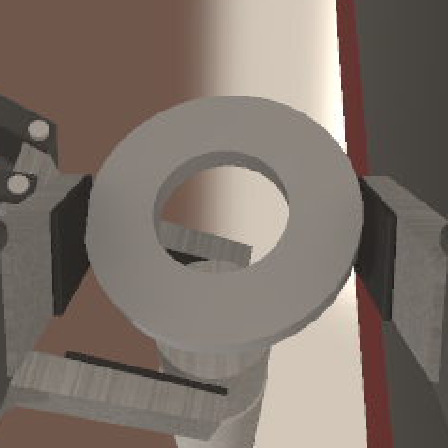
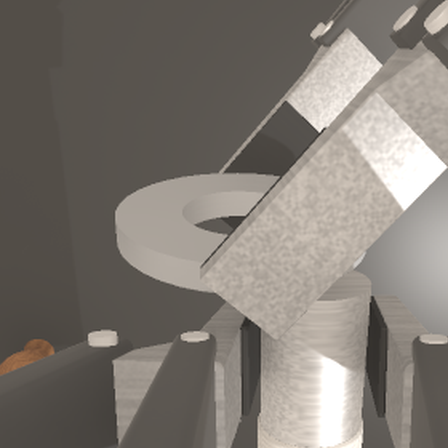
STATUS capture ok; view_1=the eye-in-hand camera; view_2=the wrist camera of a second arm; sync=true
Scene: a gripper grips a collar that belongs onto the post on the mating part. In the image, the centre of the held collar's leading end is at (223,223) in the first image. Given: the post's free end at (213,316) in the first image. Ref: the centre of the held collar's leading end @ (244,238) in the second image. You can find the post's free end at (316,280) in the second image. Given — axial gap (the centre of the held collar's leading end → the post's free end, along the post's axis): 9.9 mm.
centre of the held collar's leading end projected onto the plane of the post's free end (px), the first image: (223,243)
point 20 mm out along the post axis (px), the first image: (212,279)

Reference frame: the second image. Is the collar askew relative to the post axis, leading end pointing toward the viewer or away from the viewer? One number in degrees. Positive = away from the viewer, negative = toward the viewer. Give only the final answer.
+7

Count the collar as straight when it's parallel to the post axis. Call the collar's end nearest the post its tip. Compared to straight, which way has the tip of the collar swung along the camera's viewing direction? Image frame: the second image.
Away from the camera
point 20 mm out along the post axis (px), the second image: (320,195)

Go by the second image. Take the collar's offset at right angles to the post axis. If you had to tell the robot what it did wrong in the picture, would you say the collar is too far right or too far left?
I'd say it's too far left.

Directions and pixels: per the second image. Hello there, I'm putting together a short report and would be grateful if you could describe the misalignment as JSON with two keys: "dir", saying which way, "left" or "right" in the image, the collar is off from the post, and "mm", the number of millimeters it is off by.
{"dir": "left", "mm": 16.7}
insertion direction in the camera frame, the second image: [-0.03, 0.92, 0.39]
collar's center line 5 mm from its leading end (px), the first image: (220,212)
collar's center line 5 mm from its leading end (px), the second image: (244,217)
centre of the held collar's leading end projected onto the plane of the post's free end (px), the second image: (244,279)
